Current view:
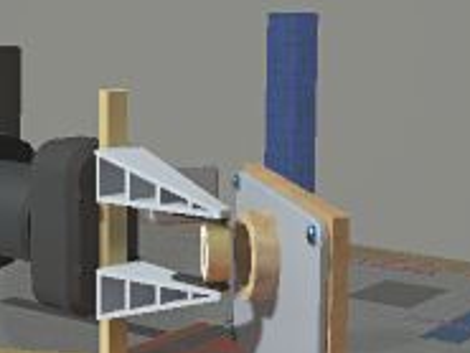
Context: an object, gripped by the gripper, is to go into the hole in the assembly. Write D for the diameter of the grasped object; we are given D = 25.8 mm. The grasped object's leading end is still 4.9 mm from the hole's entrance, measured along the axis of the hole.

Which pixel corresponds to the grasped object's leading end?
[226, 251]
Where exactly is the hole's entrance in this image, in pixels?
[243, 255]
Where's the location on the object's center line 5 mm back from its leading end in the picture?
[214, 251]
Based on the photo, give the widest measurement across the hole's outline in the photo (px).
66 px
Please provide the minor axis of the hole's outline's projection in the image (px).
15 px
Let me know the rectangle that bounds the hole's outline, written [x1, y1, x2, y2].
[236, 222, 251, 288]
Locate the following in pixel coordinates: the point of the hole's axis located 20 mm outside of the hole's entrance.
[195, 256]
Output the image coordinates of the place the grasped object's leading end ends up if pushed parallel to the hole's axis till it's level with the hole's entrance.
[237, 250]
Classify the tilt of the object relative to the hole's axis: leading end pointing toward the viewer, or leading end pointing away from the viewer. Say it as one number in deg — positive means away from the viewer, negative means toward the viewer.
-4.9
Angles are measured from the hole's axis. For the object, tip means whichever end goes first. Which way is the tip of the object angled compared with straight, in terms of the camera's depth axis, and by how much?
Toward the camera, 4.9°
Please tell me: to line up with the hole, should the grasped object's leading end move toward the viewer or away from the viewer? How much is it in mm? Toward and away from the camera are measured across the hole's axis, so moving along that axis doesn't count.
Can't tell exactly from this view: probably between 14 mm toward and 5 mm away. I'd look again from closer, or from another side.
